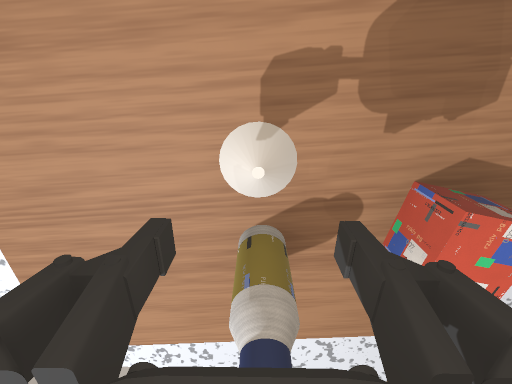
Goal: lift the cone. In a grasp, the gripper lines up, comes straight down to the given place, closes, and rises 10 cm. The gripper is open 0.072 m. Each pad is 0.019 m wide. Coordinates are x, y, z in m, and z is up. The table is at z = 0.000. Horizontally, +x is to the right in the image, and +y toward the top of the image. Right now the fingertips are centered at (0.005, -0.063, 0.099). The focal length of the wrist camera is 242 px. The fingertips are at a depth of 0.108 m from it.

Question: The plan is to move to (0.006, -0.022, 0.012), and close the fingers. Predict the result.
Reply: The fingers miss it, and close on air.
